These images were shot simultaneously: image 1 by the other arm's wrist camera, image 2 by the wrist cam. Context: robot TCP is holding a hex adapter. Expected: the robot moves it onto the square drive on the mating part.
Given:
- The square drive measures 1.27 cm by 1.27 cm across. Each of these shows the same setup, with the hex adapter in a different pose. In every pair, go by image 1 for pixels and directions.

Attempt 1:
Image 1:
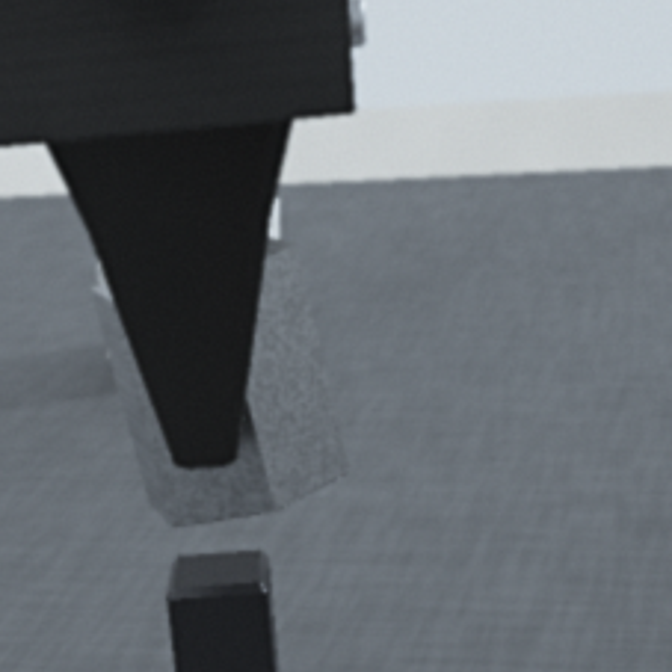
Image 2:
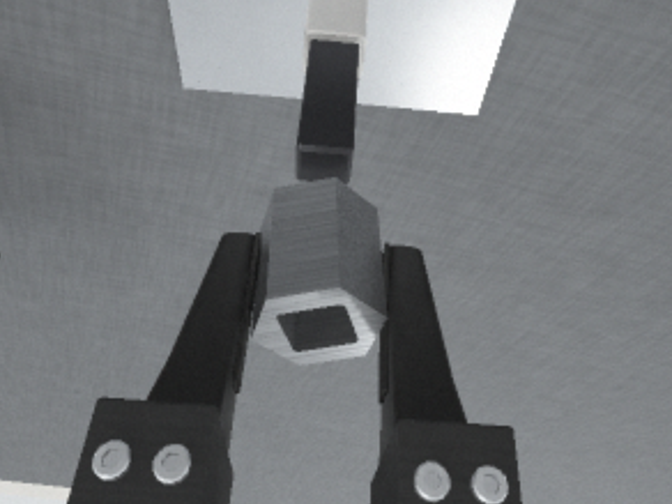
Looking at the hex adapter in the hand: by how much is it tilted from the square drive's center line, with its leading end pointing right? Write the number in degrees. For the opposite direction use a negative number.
9
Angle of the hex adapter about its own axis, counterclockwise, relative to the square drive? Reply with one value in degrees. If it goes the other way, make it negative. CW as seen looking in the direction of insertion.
17
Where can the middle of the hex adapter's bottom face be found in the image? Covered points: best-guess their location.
(248, 489)
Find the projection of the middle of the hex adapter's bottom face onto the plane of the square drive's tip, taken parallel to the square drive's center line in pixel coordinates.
(255, 566)

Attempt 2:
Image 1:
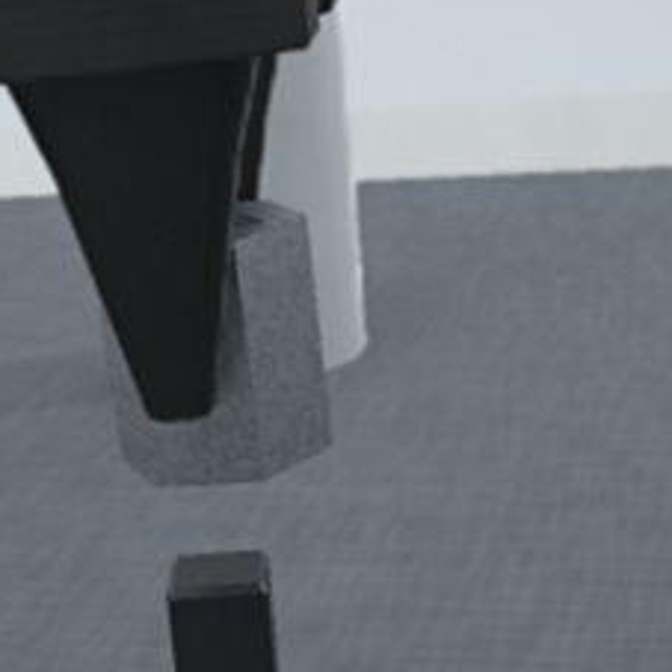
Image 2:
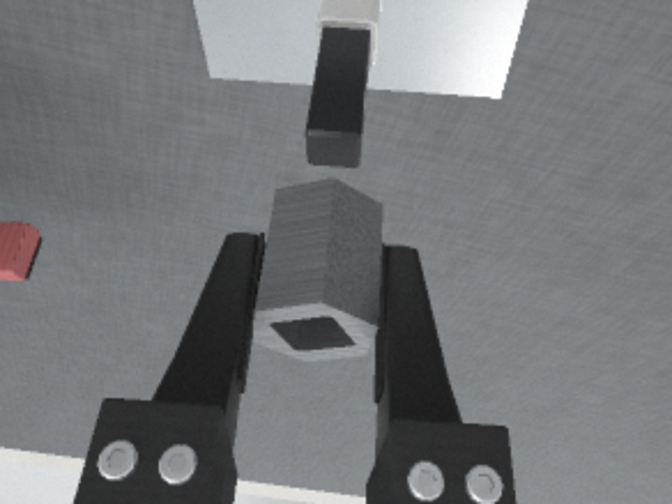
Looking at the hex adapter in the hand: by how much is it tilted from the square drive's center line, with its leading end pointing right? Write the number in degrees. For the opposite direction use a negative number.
2
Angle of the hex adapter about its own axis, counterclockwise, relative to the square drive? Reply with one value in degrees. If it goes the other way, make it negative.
22
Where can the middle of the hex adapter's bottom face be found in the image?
(226, 453)
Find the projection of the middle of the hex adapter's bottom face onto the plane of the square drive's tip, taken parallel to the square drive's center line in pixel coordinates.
(237, 567)
